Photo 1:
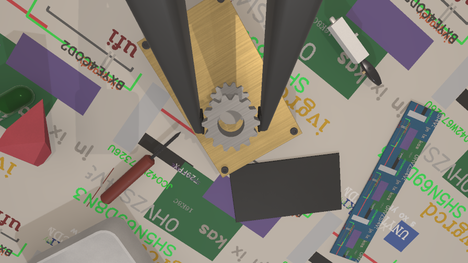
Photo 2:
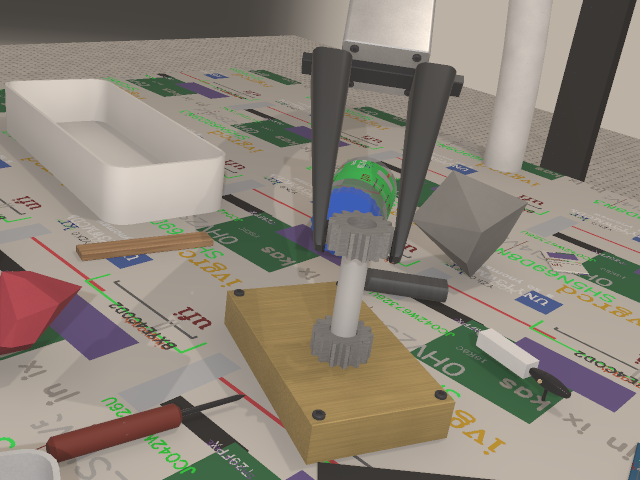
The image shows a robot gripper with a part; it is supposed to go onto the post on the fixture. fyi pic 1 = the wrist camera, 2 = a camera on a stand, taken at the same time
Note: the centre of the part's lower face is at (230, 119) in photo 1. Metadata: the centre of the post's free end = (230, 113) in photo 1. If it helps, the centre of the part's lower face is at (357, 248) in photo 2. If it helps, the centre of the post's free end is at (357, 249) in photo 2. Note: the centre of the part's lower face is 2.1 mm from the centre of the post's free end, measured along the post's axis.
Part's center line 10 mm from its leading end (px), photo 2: (360, 229)
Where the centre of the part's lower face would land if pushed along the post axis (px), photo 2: (357, 251)

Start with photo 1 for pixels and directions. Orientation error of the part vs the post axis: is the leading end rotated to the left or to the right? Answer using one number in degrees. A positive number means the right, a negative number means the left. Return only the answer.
0

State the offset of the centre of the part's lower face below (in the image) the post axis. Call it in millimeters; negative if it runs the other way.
3.5

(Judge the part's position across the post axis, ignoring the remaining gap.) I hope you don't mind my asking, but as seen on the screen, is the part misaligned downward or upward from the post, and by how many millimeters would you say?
Downward, 3.5 mm

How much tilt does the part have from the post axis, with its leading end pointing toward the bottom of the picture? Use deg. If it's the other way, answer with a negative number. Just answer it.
0
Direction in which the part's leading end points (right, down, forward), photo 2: [-0.13, 0.91, 0.40]
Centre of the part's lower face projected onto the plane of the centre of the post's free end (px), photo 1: (230, 118)

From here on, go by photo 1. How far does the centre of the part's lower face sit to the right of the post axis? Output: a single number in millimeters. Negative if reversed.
0.3
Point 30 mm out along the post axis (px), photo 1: (230, 122)
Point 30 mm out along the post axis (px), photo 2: (366, 192)
